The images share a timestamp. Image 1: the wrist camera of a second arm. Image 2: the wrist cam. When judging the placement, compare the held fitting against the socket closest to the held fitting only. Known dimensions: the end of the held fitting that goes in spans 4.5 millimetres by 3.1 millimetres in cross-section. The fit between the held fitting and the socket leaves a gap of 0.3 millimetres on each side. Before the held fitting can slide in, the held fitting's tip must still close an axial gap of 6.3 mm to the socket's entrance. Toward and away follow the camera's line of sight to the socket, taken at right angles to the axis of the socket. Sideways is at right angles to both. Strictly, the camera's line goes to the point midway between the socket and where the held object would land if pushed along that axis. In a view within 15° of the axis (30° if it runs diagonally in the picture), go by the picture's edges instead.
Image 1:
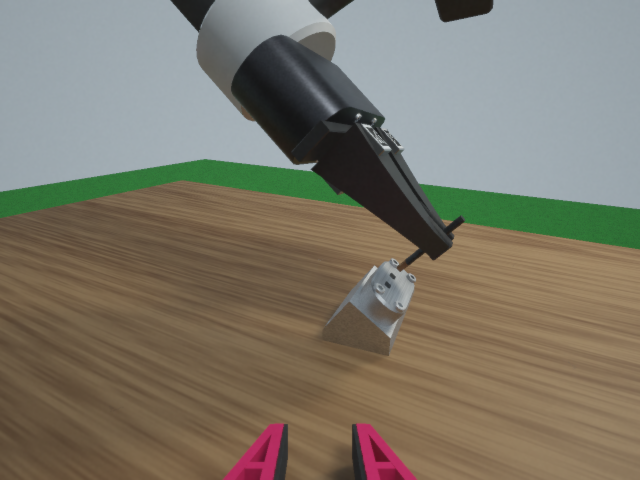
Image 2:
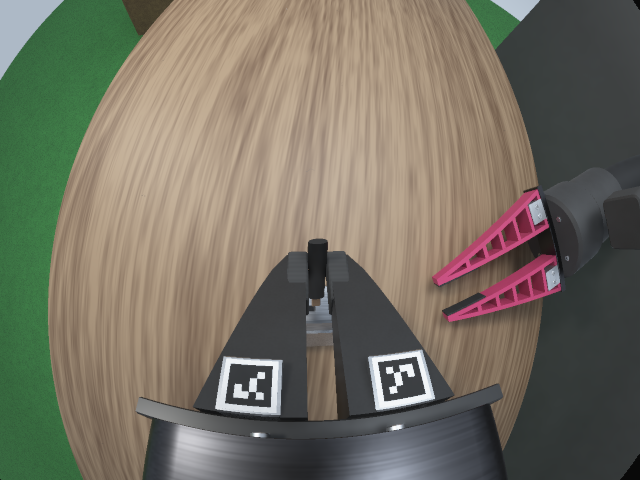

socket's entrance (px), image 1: [392, 276]
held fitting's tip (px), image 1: [398, 269]
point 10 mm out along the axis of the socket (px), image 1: [404, 264]
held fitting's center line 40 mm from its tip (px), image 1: [457, 222]
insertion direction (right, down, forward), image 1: [-0.56, 0.69, 0.46]
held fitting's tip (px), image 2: [315, 303]
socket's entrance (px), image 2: [311, 308]
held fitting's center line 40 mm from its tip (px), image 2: [317, 247]
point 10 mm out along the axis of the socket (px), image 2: [313, 299]
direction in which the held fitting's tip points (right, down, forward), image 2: [-0.01, 0.79, 0.62]
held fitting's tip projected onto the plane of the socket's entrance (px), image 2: [314, 309]
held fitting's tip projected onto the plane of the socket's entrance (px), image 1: [391, 276]
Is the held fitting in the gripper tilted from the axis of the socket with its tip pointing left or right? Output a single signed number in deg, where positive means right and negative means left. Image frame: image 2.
6
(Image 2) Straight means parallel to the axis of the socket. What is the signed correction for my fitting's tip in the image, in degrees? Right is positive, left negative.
-6°
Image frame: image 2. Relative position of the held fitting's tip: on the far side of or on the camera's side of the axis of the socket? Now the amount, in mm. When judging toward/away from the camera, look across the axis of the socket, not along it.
0.0 mm
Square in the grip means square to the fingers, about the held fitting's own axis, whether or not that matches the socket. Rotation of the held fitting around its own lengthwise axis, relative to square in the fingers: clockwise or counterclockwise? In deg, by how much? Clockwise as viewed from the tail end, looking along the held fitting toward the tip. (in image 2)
Unclear from this view: probably between 13 deg clockwise and 16 deg counterclockwise. I'd look again from closer, or from another side.
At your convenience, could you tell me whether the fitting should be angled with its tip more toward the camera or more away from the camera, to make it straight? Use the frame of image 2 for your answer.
Away
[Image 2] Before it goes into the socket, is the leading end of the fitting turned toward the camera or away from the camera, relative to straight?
toward
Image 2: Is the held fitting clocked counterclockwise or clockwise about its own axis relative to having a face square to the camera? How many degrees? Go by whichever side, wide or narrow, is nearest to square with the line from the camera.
Hard to tell from this view: somewhere between 13 deg clockwise and 20 deg counterclockwise. I'd look again from closer, or from another side.
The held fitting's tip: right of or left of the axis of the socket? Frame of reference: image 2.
right
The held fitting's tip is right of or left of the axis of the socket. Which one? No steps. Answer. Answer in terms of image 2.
right
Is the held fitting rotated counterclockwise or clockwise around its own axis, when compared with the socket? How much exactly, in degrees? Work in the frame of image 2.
Hard to tell from this view: probably between 17 deg clockwise and 12 deg counterclockwise. I'd look again from closer, or from another side.
